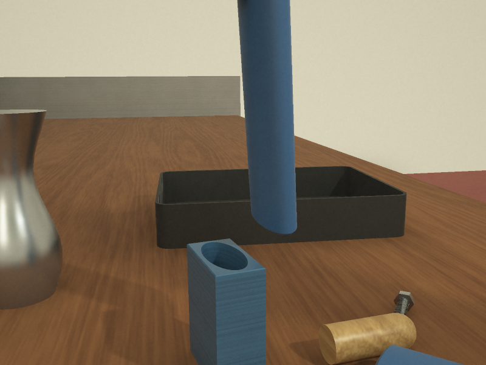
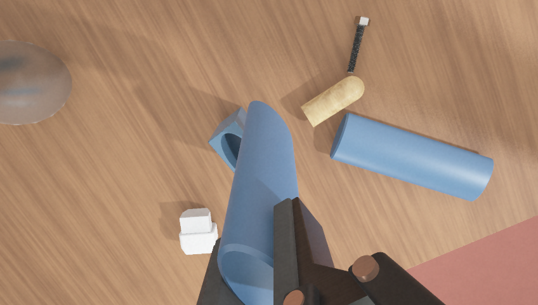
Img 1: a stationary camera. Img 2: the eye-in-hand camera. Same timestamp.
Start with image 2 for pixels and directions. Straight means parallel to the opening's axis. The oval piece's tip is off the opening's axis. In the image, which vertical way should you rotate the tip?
Down

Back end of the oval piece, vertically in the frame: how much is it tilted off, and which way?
9°, down

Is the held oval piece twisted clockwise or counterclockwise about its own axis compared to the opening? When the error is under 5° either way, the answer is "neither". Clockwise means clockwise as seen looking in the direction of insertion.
neither

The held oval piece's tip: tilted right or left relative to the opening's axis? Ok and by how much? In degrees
1° right

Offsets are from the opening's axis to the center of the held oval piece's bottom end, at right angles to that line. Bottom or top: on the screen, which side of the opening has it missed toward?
top

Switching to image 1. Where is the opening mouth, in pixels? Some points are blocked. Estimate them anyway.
x=223, y=255

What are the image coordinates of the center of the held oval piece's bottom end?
x=273, y=220

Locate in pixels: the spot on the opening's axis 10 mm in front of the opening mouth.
x=223, y=231

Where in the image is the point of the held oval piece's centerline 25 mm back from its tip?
x=270, y=166

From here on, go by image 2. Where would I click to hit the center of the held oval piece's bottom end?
x=270, y=126

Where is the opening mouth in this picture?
x=242, y=157

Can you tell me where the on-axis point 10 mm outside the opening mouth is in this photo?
x=241, y=163

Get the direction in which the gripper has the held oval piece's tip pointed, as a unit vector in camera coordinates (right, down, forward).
[0.00, -0.43, 0.90]

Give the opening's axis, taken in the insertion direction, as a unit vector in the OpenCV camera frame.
[-0.01, -0.29, 0.96]

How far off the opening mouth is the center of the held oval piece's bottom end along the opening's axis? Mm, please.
10.4 mm

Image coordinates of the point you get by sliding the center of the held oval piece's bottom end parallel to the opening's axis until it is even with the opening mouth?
x=270, y=122

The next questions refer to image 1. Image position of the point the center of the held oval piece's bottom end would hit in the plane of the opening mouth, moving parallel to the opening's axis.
x=273, y=242

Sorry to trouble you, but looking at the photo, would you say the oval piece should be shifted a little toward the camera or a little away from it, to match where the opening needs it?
toward

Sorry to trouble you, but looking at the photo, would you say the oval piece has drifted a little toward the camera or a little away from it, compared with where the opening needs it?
away
